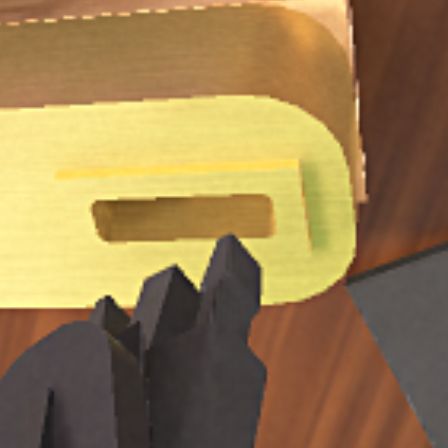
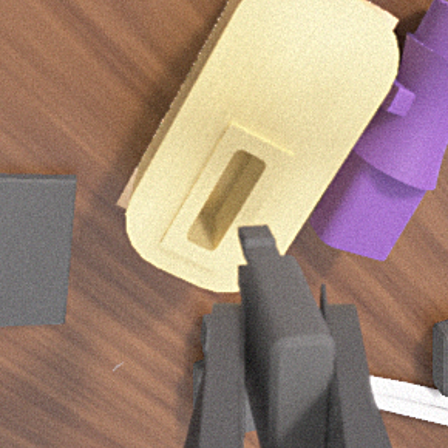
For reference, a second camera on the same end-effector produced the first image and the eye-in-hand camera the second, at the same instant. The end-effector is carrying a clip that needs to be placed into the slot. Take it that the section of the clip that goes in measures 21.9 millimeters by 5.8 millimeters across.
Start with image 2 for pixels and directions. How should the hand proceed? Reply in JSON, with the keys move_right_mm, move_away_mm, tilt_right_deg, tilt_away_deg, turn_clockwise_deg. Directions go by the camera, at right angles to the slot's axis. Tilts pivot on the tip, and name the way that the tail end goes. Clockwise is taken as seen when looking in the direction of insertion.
{"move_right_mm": -4.1, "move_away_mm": -6.4, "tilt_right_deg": -7, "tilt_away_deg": -2, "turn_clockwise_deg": 29}
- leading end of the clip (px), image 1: [177, 286]
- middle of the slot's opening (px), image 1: [182, 218]
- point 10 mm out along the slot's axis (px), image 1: [172, 274]
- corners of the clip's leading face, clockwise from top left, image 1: [94, 301], [231, 231], [264, 270], [126, 336]
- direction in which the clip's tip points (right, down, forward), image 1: [0.25, -0.52, 0.82]
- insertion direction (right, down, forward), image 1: [0.19, -0.61, 0.77]
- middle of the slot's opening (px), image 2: [225, 201]
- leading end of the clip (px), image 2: [252, 272]
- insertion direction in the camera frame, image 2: [-0.07, -0.34, 0.94]
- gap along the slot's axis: 19 mm
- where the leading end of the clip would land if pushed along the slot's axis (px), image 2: [247, 227]
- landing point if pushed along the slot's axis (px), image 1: [197, 175]

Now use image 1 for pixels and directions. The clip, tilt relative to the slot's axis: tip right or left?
right

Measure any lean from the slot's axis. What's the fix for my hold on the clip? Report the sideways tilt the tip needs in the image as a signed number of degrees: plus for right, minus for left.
-4°
